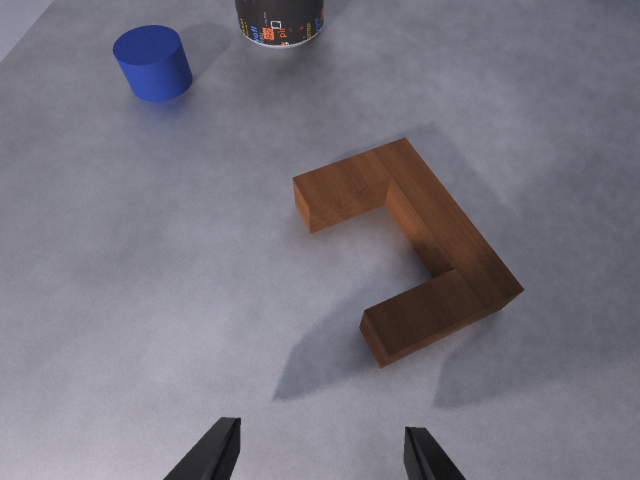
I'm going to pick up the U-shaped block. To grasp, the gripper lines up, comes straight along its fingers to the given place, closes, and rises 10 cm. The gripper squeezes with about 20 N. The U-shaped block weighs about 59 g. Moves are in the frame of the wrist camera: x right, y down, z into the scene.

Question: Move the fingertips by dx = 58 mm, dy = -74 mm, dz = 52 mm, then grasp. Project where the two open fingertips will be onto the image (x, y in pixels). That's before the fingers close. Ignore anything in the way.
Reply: (377, 236) and (497, 240)

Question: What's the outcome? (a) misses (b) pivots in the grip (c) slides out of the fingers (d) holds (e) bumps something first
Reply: d

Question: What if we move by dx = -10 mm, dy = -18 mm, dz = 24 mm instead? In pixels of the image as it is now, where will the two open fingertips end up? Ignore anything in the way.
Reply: (228, 364) and (367, 371)
